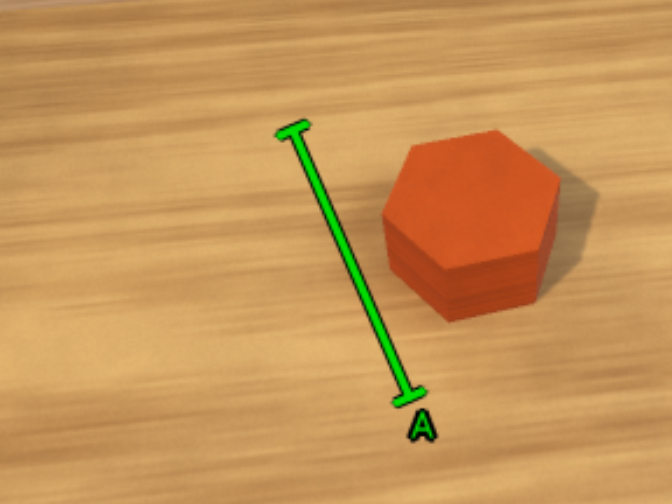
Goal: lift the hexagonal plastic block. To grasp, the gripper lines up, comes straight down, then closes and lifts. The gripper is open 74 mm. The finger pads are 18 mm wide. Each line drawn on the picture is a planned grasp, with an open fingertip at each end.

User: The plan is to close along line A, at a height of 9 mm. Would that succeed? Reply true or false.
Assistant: false
